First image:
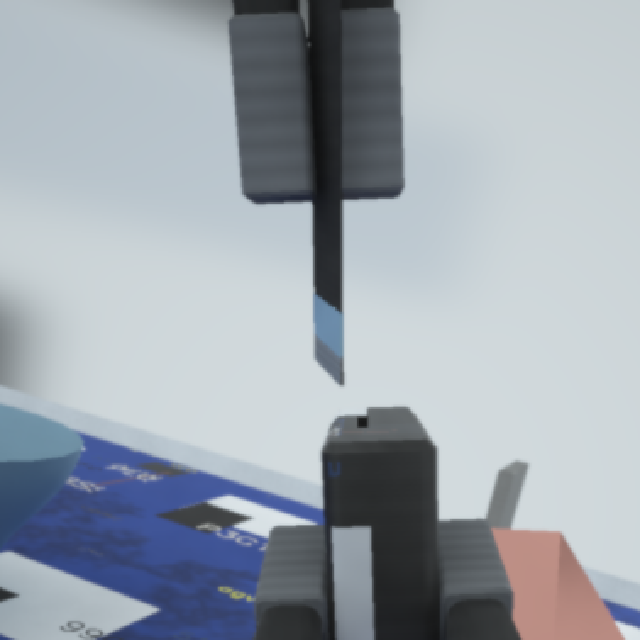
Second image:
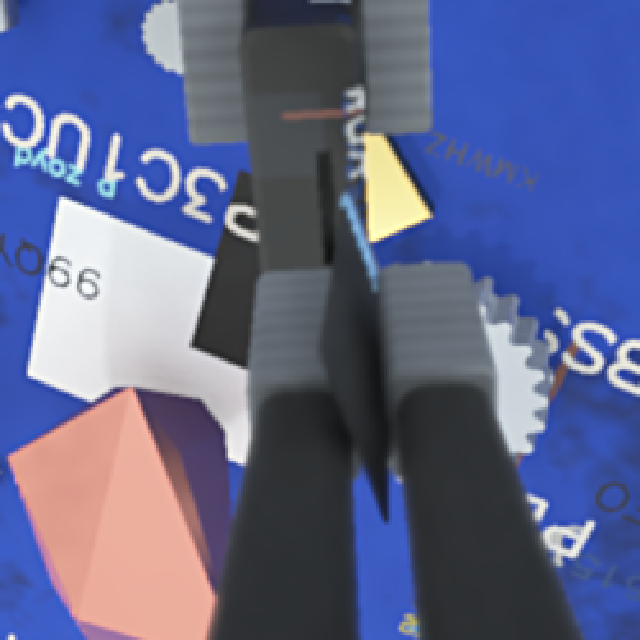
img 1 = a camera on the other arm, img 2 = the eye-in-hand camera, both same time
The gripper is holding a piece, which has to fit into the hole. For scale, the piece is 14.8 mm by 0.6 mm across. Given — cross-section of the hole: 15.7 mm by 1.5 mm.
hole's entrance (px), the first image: [362, 421]
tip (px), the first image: [328, 371]
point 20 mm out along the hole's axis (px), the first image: [357, 279]
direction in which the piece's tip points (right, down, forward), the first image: [-0.01, 0.90, 0.44]
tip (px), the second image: [367, 243]
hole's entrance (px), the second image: [327, 210]
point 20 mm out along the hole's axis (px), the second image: [328, 296]
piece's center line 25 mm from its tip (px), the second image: [362, 313]
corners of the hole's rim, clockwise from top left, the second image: [317, 153], [330, 152], [337, 265], [325, 265]
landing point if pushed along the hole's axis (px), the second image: [365, 214]
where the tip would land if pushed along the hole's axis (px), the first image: [330, 422]
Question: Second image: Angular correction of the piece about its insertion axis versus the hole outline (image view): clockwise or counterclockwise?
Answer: clockwise
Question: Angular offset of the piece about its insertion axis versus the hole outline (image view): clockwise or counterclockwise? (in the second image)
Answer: counterclockwise
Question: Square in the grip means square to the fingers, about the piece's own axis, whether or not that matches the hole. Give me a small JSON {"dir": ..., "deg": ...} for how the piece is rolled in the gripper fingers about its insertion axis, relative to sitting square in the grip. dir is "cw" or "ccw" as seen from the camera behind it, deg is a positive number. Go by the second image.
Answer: {"dir": "ccw", "deg": 17}
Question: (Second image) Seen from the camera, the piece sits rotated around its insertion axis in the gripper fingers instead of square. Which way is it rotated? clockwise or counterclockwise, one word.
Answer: counterclockwise
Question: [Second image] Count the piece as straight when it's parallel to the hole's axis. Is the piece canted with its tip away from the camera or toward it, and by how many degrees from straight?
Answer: Tip away from the camera, 13°
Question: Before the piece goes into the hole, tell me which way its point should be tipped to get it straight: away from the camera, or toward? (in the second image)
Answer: Toward
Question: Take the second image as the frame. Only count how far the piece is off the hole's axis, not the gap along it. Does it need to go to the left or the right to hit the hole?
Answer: left
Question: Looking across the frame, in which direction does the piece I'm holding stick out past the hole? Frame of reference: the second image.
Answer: To the right.
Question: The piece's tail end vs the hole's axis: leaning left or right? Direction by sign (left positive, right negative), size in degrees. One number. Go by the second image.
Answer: 3
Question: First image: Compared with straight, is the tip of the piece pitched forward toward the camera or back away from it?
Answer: The tip is pitched back away from the camera.
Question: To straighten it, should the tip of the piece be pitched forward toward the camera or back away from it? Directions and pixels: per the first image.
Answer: The tip should be pitched forward toward the camera.
